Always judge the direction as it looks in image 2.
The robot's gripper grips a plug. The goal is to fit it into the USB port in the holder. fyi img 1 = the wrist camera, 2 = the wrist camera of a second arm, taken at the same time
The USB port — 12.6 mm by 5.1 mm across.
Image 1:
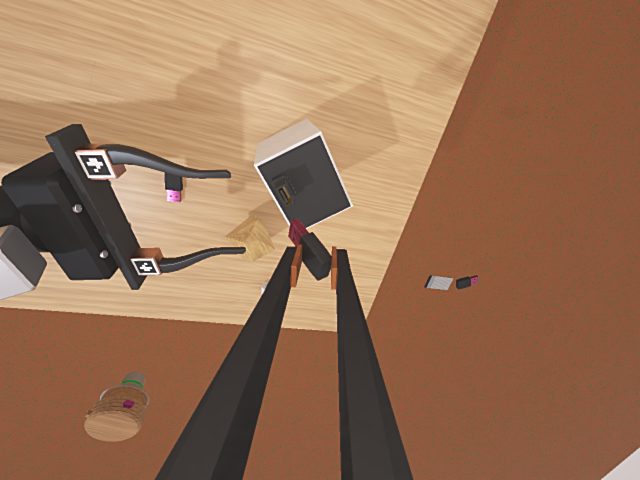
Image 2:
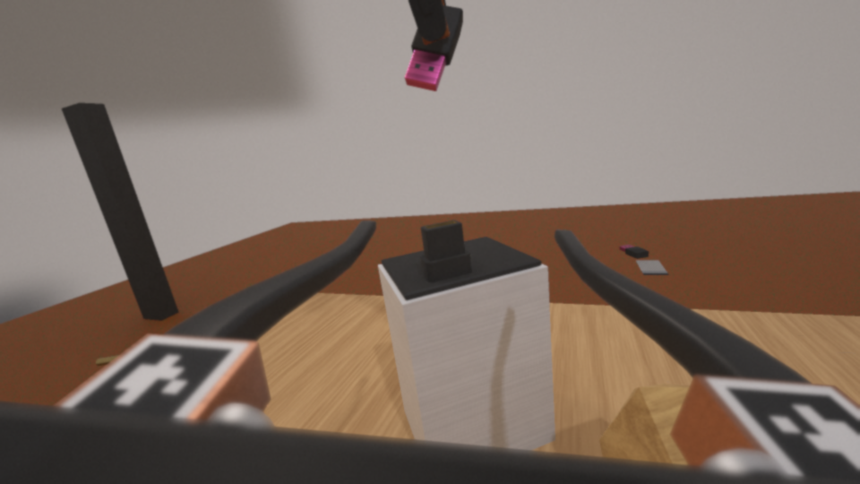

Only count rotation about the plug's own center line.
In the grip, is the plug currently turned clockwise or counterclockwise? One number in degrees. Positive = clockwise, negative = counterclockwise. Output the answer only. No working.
-12

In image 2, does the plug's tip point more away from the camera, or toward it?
Toward
